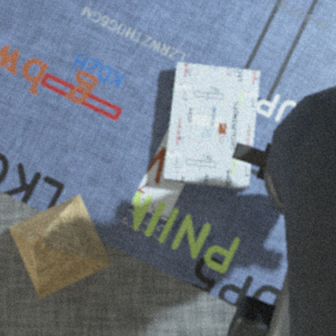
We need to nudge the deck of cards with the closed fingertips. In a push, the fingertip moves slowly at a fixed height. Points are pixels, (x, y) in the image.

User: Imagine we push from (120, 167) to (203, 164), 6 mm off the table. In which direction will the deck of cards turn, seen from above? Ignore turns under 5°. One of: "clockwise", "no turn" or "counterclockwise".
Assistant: counterclockwise
